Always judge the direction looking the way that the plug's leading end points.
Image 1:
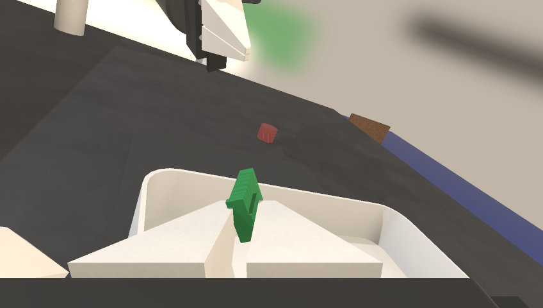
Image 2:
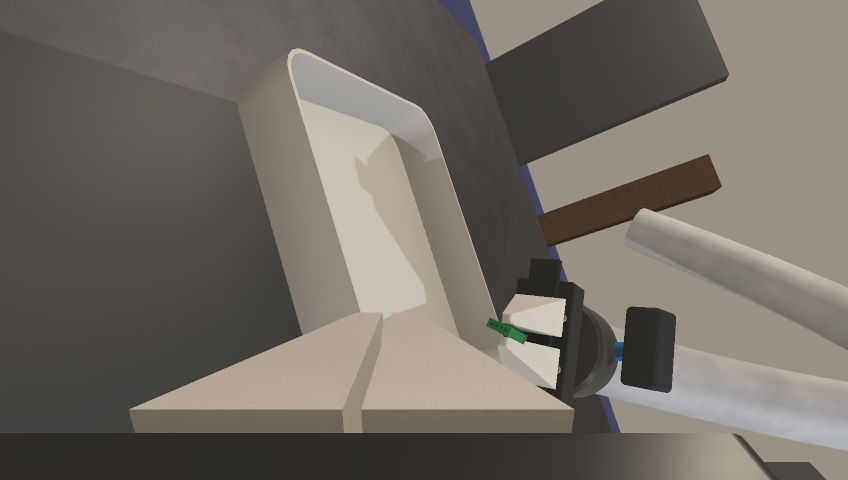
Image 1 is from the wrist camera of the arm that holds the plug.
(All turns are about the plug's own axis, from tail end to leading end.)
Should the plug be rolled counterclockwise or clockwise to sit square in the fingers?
Clockwise
